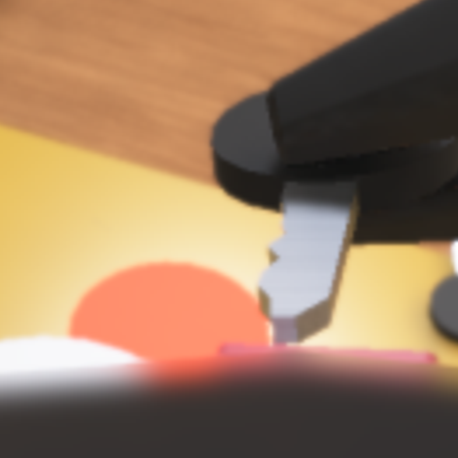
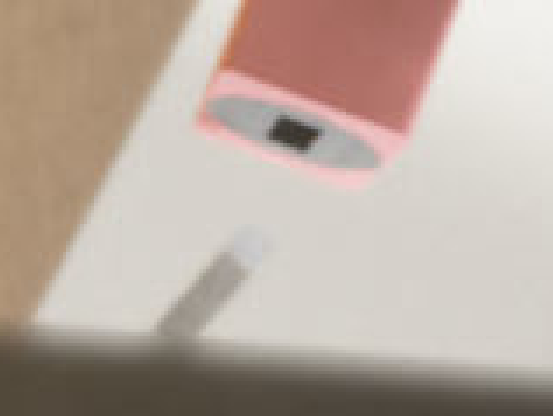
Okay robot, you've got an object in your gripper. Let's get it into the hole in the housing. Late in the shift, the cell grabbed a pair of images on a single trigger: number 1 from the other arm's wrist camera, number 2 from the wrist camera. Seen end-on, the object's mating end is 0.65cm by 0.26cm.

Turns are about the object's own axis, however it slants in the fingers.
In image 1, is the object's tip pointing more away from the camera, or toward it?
Toward
